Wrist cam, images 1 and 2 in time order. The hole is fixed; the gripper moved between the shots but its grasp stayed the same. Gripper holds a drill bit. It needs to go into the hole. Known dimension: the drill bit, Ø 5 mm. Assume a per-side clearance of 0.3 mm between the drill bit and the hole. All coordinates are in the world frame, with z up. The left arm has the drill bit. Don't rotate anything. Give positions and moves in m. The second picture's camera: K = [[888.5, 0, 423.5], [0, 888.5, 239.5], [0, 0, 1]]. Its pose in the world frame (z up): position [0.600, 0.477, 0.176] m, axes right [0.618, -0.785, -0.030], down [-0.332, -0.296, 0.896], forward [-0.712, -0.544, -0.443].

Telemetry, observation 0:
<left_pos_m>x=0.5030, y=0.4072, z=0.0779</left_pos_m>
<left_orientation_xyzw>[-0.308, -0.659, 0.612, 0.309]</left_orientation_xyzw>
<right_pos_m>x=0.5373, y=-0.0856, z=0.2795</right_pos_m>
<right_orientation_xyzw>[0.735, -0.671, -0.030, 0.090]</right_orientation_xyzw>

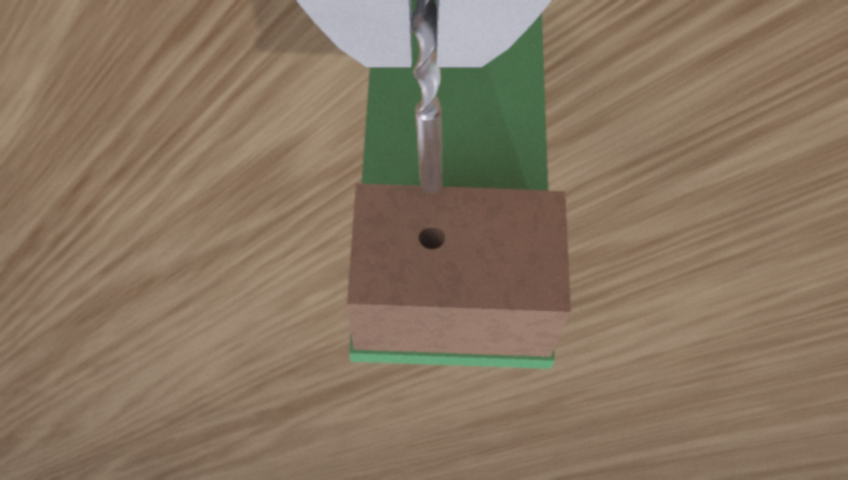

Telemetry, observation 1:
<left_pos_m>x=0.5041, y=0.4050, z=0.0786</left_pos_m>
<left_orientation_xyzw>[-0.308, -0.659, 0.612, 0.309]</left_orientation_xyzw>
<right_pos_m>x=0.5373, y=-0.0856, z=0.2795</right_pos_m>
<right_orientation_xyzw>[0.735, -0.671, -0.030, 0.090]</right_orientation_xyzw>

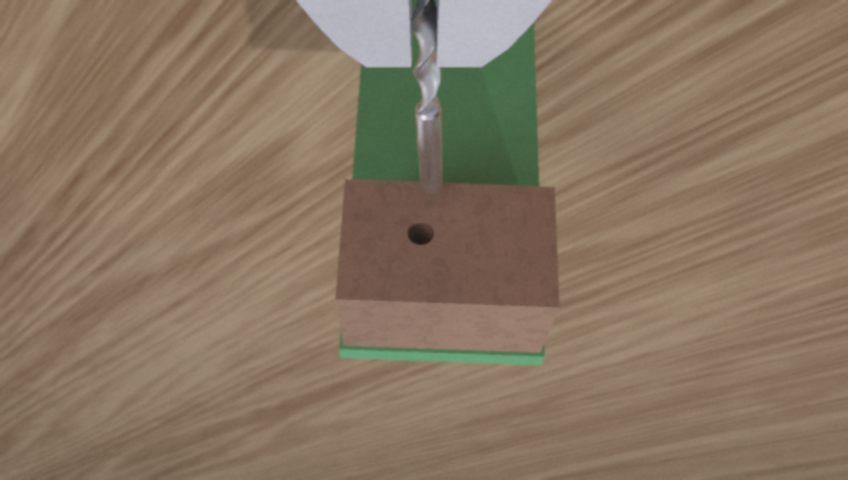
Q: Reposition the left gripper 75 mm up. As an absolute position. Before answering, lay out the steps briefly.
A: Now at x=0.5041, y=0.4050, z=0.0786
Move by x=0.0000, y=0.0000, z=0.0750
x: 0.5041 + 0.0000 = 0.5041
y: 0.4050 + 0.0000 = 0.4050
z: 0.0786 + 0.0750 = 0.1536
=> x=0.5041, y=0.4050, z=0.1536

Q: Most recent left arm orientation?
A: [-0.308, -0.659, 0.612, 0.309]

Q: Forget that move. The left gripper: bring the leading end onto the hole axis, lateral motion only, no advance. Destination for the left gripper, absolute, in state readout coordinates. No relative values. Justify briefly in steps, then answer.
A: Now at x=0.5041, y=0.4050, z=0.0786
Move by x=-0.0012, y=0.0016, z=0.0106
x: 0.5041 - 0.0012 = 0.5029
y: 0.4050 + 0.0016 = 0.4066
z: 0.0786 + 0.0106 = 0.0892
=> x=0.5029, y=0.4066, z=0.0892
